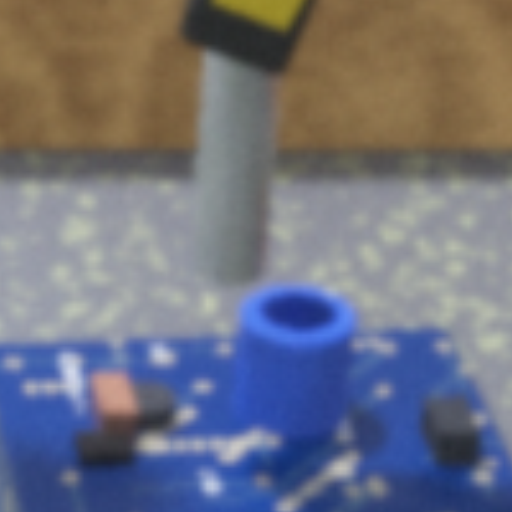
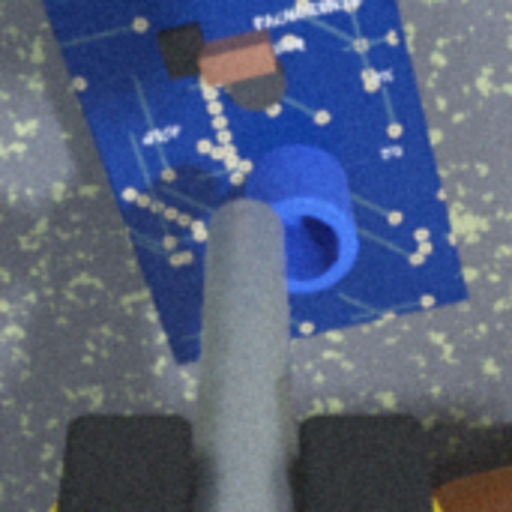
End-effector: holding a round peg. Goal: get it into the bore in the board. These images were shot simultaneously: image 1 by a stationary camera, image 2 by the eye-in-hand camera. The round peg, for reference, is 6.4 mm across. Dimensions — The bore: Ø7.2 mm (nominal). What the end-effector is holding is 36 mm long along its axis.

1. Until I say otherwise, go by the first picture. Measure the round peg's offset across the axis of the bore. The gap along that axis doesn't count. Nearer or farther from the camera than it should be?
nearer

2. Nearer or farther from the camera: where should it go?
farther

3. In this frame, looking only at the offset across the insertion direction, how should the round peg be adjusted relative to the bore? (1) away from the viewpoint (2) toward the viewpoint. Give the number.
1

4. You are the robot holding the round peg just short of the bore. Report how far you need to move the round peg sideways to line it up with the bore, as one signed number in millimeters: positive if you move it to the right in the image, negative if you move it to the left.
+6 mm

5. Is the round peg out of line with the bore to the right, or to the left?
left
